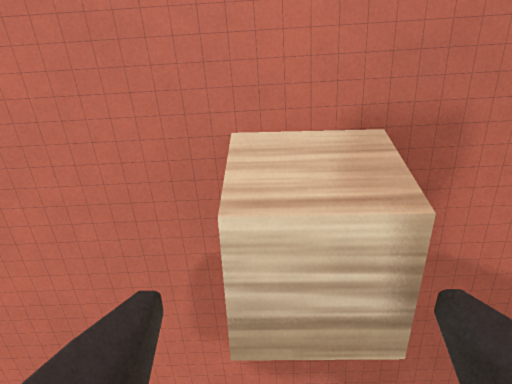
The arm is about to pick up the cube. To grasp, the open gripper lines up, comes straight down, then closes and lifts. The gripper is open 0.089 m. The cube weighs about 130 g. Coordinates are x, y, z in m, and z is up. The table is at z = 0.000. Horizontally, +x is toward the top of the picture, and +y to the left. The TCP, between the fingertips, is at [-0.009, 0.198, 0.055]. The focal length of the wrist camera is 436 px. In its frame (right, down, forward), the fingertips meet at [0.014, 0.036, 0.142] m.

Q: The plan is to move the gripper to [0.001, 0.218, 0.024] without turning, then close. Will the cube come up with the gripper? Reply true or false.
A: false

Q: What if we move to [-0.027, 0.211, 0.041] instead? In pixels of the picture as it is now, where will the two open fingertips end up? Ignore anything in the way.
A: [139, 310] and [377, 309]

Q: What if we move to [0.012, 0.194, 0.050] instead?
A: [170, 241] and [457, 239]

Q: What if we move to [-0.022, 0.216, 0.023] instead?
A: [136, 269] and [356, 268]

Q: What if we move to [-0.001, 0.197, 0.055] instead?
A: [161, 283] and [443, 281]
